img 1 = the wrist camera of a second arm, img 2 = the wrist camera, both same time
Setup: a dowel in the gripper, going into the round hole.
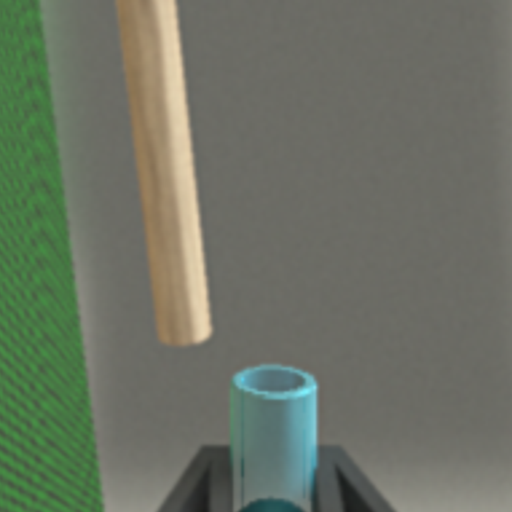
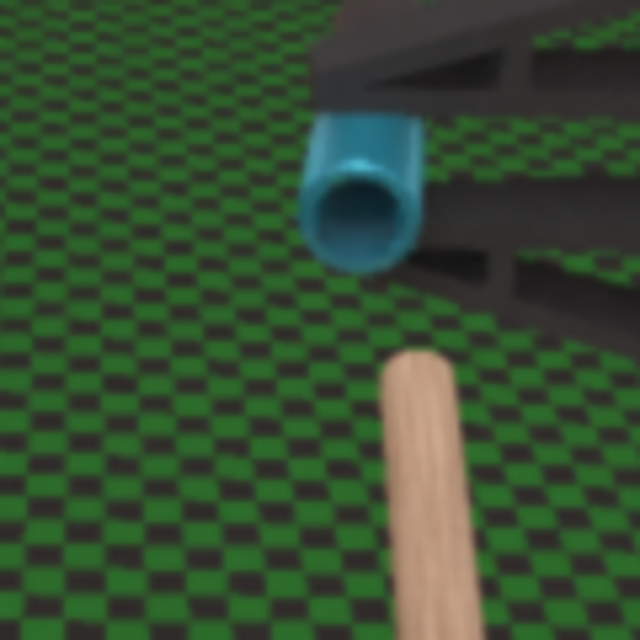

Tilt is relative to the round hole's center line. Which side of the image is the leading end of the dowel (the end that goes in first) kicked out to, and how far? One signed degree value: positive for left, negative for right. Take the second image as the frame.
5°

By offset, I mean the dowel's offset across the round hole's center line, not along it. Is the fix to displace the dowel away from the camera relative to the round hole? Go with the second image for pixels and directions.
No

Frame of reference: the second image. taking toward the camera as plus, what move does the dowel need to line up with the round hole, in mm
+11.1 mm

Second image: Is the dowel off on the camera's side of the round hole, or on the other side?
the other side

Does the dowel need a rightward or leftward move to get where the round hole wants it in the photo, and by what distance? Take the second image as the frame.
Leftward, 6.5 mm

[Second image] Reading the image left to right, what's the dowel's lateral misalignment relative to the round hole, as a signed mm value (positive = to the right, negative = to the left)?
+6.5 mm

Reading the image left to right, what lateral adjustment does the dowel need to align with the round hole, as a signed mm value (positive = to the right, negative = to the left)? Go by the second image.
-6.5 mm

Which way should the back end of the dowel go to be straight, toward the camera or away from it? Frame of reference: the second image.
Toward the camera, by 5°.

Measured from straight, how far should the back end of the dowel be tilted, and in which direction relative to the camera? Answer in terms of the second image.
5°, toward the camera
